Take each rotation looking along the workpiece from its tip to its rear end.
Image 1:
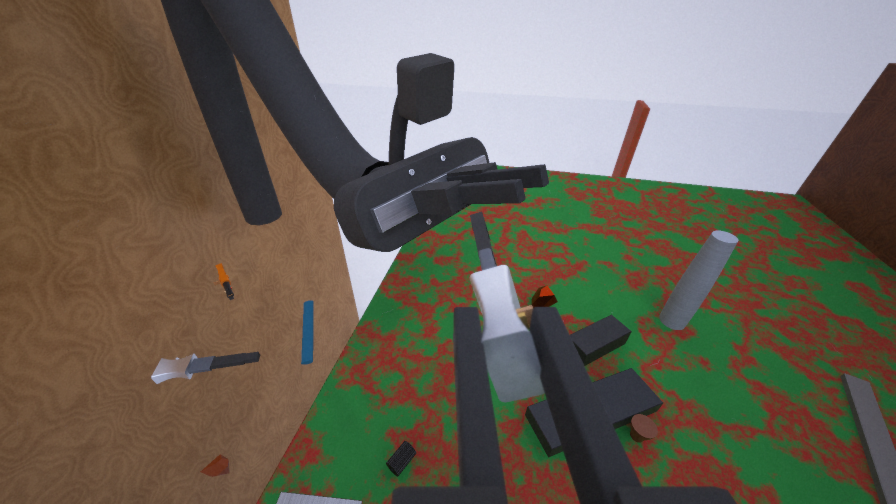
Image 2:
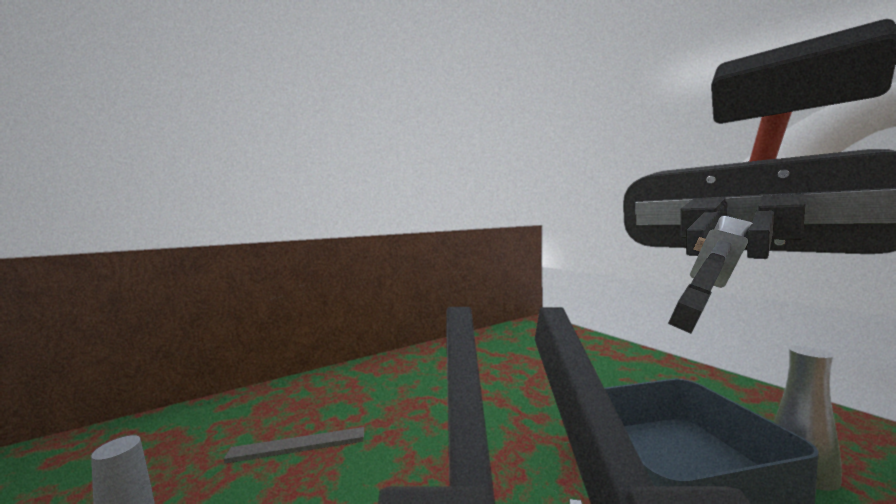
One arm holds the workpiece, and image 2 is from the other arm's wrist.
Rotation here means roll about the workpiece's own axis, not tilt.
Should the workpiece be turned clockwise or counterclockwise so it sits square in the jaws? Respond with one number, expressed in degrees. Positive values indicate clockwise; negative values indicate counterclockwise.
-19
